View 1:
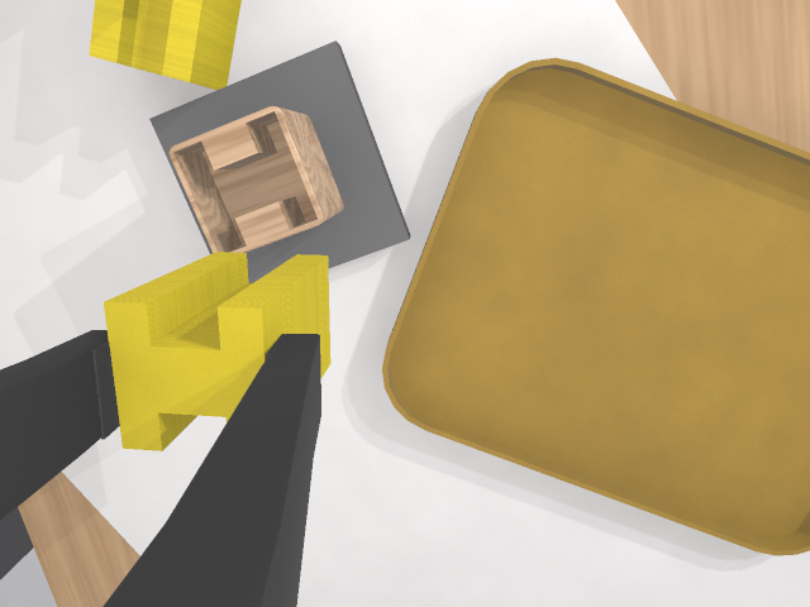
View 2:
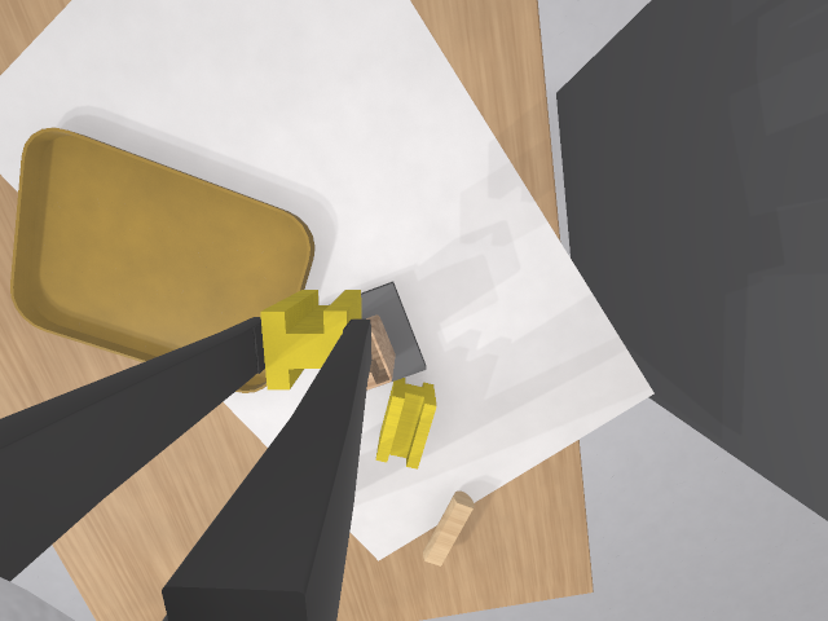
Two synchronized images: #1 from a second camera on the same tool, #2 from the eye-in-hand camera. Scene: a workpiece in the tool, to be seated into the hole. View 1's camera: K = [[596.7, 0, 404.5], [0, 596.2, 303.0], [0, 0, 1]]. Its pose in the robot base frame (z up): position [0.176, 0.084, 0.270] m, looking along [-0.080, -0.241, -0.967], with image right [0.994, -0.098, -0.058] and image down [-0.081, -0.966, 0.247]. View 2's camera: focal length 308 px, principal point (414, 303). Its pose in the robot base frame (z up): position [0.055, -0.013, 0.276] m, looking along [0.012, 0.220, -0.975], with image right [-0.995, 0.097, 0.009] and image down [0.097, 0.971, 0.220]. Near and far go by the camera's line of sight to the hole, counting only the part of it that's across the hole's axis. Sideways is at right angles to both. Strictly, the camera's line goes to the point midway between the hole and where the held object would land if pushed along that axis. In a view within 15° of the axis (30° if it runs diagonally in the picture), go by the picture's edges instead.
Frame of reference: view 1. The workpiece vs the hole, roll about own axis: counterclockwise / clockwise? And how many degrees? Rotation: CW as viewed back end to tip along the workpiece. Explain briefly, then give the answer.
Across its tip, its midline runs from (271, 253) to (277, 361)
Matched to the hole, that would run from (252, 256) to (296, 358)
So it's rolled about 21° clockwise
=> Clockwise, 21 degrees
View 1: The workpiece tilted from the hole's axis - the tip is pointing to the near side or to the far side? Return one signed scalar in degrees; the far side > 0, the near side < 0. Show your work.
Tip at (274, 308)
50 mm back along its center line: (214, 360)
If it were straight, that would be at (223, 356)
The difference has a component of 10.6 px to the far side
At about 3.51 px/mm, that's 10.6 / 3.51 = 3.0 mm
Its back end leans asin(3.0 / 50) = 3° that way, so its tip points to the near side
=> -3
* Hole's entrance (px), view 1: (246, 186)
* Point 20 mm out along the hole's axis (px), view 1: (226, 189)
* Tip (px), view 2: (332, 318)
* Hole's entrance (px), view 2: (356, 365)
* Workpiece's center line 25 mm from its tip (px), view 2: (324, 328)
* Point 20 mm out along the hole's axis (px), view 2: (351, 378)
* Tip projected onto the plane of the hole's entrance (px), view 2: (337, 313)
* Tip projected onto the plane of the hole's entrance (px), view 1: (284, 299)
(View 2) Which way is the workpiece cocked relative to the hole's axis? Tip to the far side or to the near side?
Far side
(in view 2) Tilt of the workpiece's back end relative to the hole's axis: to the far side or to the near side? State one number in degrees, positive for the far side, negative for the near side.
-3
